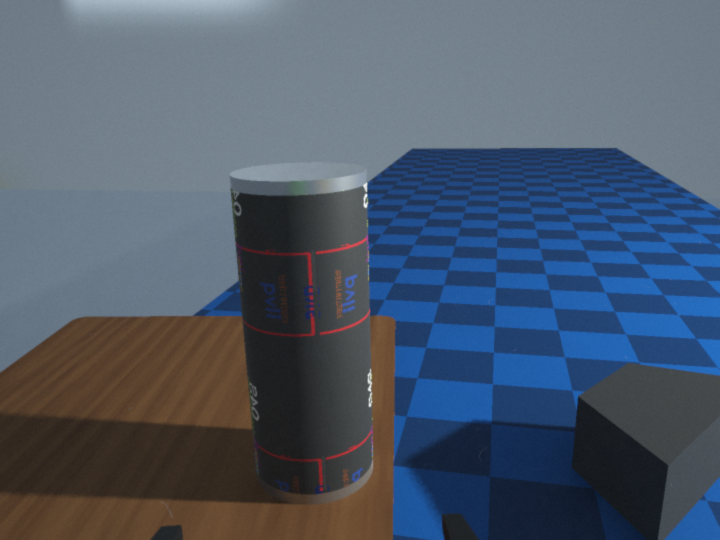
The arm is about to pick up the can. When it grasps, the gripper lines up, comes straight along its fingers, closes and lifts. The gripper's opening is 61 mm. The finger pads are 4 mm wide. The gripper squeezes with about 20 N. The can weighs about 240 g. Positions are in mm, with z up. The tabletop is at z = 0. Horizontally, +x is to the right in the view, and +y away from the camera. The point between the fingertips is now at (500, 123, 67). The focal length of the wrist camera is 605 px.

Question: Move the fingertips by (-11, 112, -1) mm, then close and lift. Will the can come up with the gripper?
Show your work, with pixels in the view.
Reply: Open fingertips: (232, 341) and (380, 336)
Their height above the table: 66 mm
Way in: clear.
The fingers overlap it by 19 mm from their tips.
Width at the pads: 50 mm
Once gripped, the pads press on it about 20° from head-on.
Weight: about 240 g
Center of mass: (307, 329)
The pads can hold that.
Answer: Yes.

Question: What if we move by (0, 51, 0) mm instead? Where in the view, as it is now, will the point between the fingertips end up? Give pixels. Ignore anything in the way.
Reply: (324, 412)

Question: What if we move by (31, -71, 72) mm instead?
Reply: (570, 404)

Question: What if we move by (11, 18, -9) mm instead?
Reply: (359, 506)

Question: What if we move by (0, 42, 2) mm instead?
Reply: (322, 421)

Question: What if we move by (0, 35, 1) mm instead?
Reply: (321, 437)

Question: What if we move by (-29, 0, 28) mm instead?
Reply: (177, 424)
